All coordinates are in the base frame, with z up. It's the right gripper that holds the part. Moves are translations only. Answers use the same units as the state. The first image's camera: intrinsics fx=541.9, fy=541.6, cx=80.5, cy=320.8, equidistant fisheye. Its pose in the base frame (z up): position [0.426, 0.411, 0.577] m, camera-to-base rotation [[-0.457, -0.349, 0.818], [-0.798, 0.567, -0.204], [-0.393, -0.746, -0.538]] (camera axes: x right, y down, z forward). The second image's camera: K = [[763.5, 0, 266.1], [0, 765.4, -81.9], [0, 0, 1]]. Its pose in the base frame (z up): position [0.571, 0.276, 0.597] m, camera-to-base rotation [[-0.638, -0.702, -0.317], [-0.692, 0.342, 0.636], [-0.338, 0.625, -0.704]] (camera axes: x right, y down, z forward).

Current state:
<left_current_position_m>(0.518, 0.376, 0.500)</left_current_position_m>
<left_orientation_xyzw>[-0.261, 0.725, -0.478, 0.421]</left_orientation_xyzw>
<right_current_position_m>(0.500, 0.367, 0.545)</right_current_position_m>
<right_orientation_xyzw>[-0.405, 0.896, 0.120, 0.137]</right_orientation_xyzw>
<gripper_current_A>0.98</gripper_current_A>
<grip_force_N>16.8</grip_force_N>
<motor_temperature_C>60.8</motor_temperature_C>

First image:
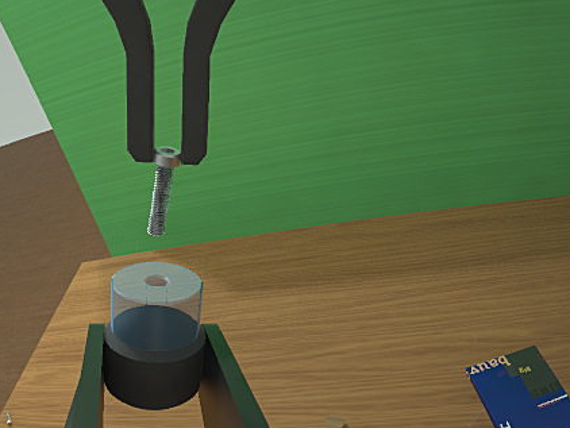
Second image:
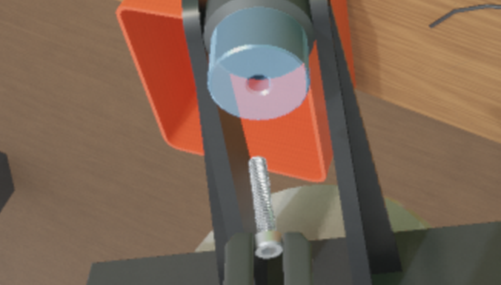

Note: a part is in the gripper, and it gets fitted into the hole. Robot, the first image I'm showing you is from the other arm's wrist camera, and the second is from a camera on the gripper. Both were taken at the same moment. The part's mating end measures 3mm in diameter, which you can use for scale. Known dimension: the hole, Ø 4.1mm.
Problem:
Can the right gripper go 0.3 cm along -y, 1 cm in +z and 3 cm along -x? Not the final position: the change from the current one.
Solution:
(-0.030, -0.003, 0.010)
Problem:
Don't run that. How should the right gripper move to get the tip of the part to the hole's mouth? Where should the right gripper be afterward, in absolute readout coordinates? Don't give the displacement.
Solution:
(0.505, 0.368, 0.533)
